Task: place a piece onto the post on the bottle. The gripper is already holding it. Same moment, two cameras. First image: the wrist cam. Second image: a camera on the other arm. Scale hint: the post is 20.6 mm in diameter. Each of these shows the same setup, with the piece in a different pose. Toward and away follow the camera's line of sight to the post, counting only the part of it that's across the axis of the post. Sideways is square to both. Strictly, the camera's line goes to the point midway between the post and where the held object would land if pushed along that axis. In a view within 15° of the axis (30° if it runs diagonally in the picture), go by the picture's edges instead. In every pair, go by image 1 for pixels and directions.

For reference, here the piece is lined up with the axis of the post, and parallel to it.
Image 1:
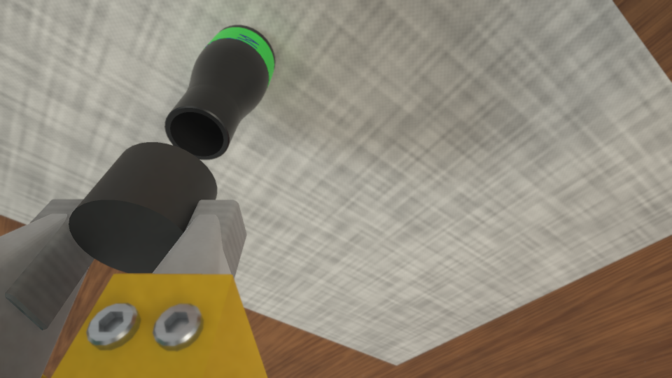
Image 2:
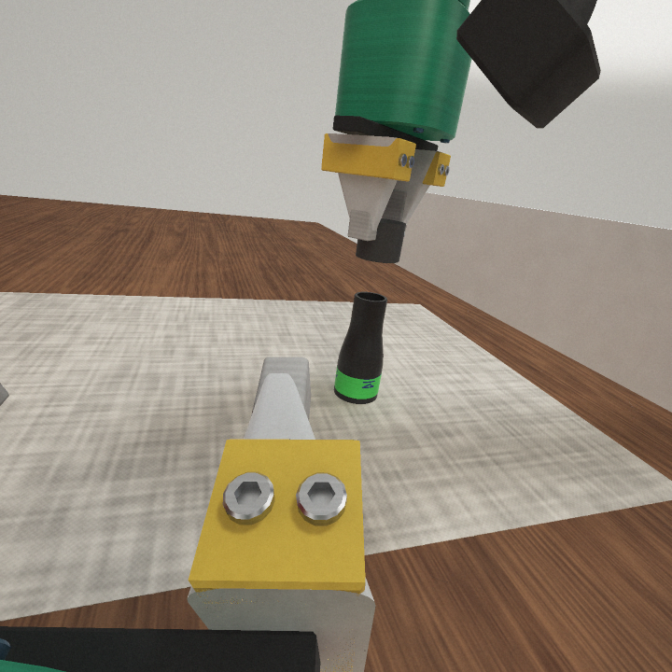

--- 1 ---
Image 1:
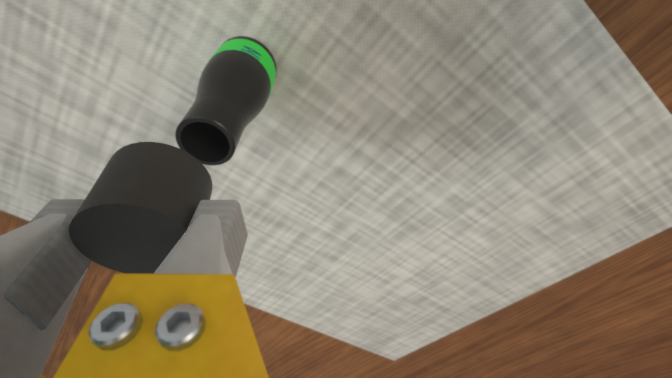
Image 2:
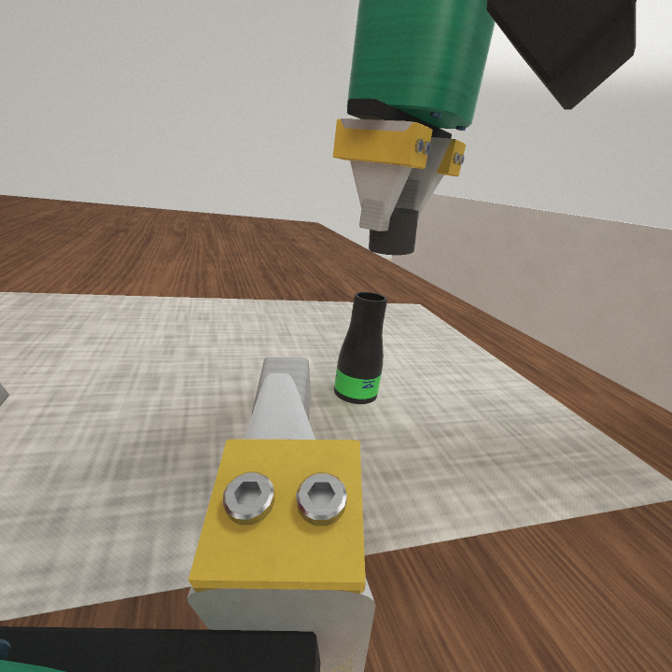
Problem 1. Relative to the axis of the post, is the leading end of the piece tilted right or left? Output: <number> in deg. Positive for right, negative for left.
-6.1

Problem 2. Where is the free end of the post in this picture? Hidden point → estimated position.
(205,142)

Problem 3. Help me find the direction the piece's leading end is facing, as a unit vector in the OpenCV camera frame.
[-0.08, -0.68, 0.73]

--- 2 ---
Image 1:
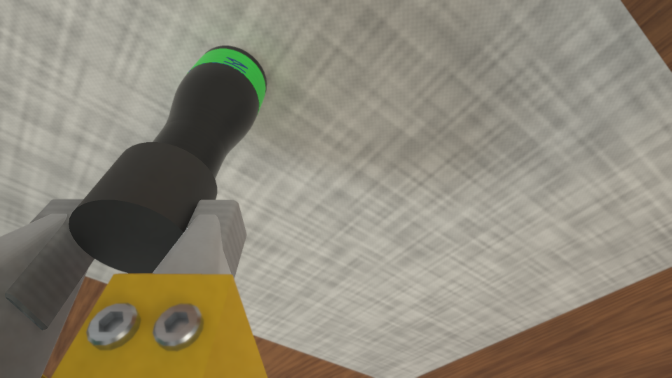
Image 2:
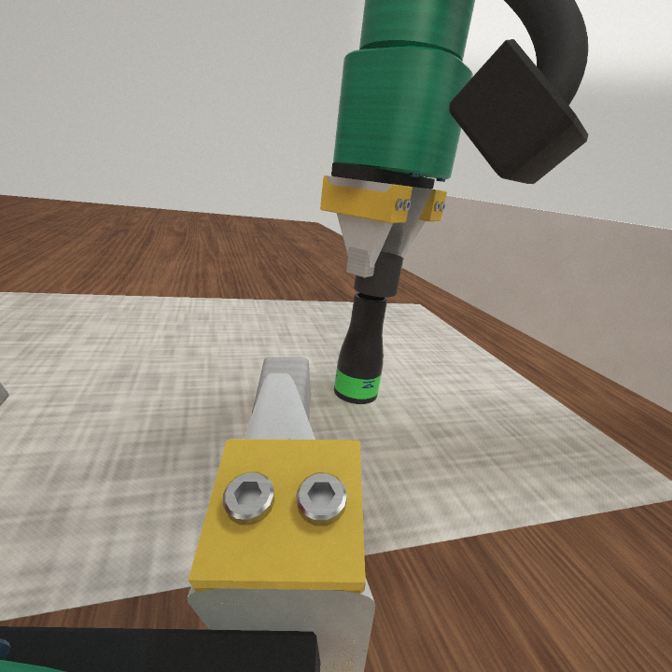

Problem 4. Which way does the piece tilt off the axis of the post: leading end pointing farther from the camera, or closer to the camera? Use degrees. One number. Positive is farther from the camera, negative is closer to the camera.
0.0

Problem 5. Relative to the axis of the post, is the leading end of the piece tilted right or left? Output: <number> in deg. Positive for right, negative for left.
0.0

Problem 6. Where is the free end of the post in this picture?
(174,178)

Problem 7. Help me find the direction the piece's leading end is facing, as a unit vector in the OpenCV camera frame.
[0.02, -0.64, 0.76]

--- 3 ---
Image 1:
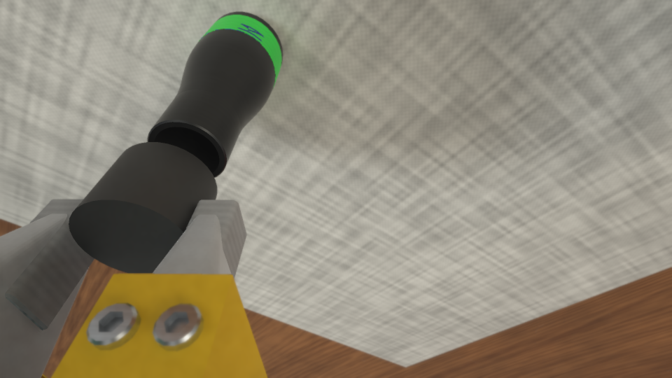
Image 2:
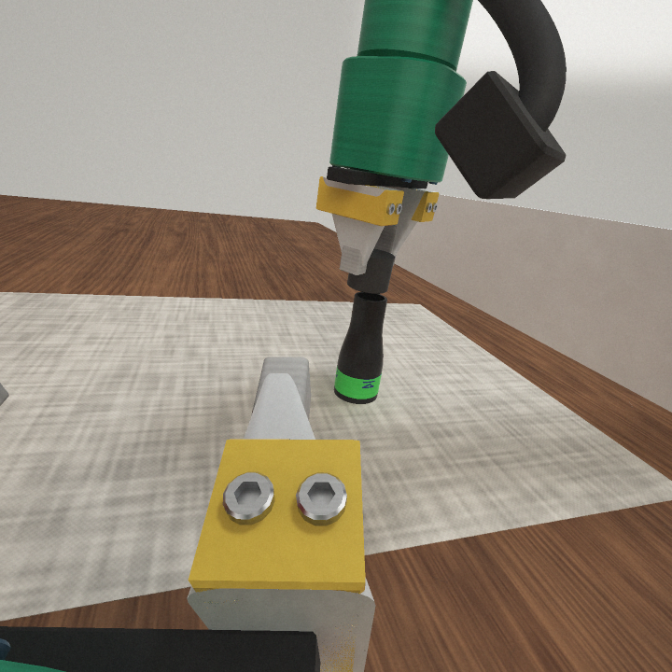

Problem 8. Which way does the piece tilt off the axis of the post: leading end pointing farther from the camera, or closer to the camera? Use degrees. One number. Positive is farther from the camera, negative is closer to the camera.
+3.2

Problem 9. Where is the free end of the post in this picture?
(187,153)

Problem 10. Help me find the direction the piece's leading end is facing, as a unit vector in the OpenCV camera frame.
[0.02, -0.64, 0.76]

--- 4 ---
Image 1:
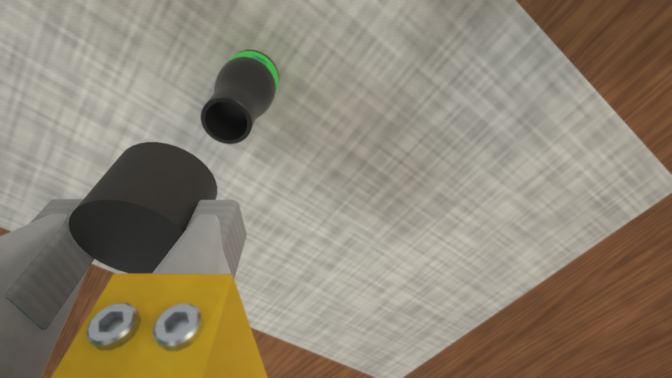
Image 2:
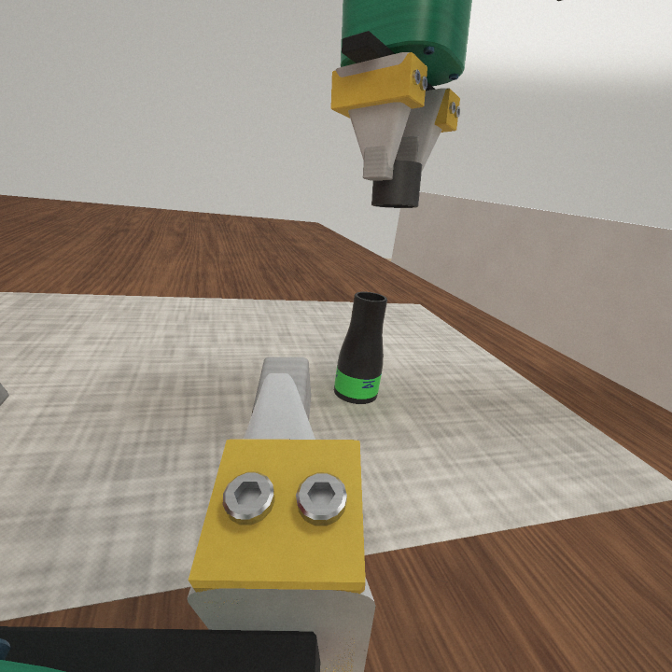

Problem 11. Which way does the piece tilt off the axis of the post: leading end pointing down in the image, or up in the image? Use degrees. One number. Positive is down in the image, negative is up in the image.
-8.1

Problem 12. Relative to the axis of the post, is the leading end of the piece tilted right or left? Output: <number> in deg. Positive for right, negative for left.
+3.5

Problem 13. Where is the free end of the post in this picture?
(226,121)

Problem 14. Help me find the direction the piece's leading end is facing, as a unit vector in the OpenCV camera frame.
[0.02, -0.64, 0.76]

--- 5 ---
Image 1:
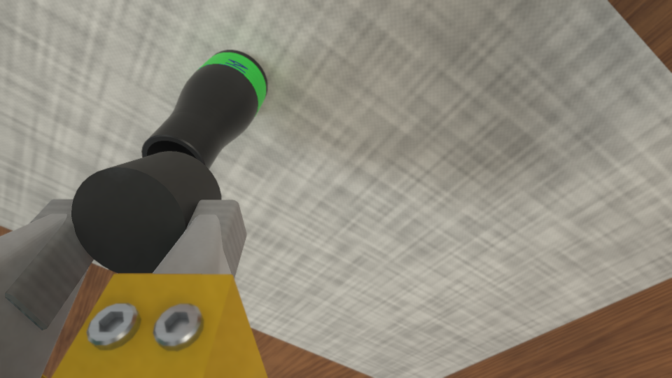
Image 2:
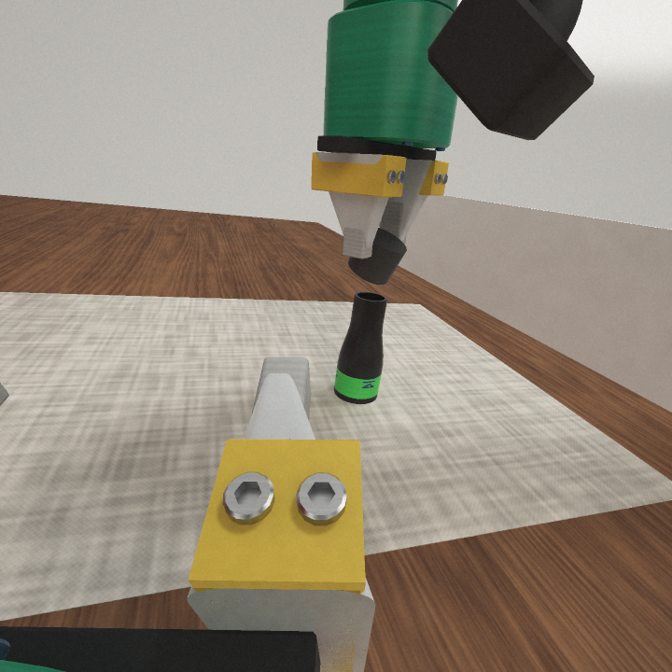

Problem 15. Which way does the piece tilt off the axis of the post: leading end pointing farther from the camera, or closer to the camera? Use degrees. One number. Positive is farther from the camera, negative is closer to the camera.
+18.5

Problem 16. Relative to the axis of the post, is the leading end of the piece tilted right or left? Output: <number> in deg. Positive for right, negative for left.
+14.5

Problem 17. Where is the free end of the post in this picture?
(173,163)

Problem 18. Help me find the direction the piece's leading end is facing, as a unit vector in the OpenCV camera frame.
[0.05, -0.26, 0.97]
